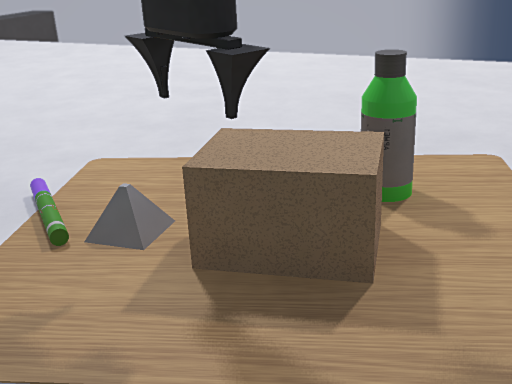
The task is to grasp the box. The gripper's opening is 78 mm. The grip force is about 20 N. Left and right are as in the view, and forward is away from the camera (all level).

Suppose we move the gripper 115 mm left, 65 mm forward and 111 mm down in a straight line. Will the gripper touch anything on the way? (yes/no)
no
